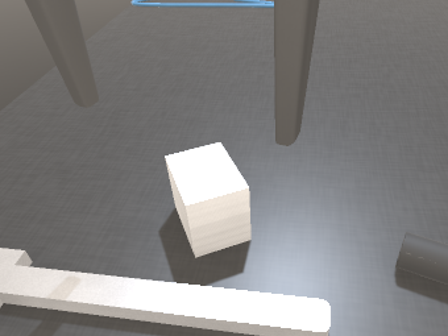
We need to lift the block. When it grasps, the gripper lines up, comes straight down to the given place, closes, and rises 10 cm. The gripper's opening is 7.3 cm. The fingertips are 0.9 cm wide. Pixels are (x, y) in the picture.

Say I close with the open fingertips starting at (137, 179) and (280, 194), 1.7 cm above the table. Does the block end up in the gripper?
Yes.
